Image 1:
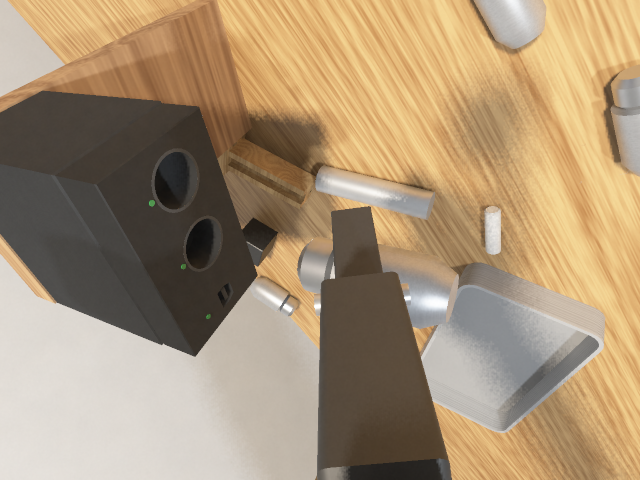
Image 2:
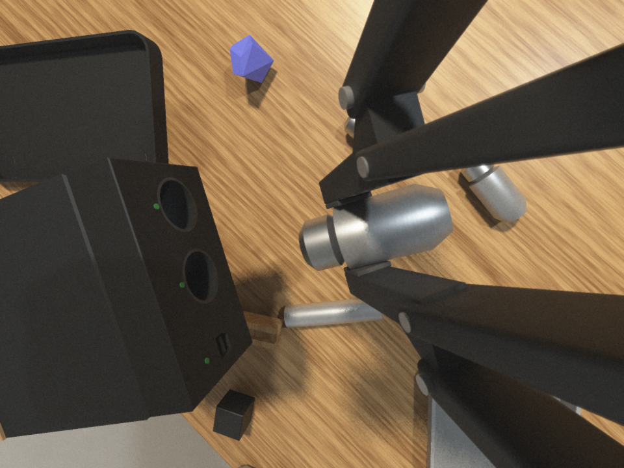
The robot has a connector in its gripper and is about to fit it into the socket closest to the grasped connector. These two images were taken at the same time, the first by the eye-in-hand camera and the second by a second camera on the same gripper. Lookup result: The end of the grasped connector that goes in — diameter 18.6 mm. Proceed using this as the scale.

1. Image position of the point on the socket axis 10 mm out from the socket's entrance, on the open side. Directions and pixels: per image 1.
[225, 249]

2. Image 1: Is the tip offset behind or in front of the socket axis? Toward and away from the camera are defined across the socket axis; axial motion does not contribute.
Behind

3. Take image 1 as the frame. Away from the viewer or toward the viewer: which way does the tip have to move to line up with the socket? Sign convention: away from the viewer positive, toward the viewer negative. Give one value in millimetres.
-2.2

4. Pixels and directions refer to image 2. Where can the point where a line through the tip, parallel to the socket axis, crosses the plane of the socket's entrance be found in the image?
[206, 273]

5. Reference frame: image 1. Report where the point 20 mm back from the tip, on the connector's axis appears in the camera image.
[362, 275]

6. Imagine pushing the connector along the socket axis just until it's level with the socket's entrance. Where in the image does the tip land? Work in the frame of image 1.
[210, 237]

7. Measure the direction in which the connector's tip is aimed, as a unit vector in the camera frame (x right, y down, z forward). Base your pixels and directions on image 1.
[-0.88, -0.20, 0.42]

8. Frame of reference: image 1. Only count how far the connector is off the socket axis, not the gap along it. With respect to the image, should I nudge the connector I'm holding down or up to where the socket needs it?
down

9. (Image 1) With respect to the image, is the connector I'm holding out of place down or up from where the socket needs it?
up

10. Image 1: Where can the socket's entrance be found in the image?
[204, 243]

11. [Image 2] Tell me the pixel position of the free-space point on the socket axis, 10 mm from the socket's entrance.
[224, 269]

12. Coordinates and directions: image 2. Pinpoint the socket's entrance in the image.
[201, 275]

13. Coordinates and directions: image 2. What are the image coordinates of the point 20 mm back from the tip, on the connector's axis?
[359, 233]

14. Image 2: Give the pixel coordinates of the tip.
[305, 247]

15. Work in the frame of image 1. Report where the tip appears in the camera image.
[307, 261]
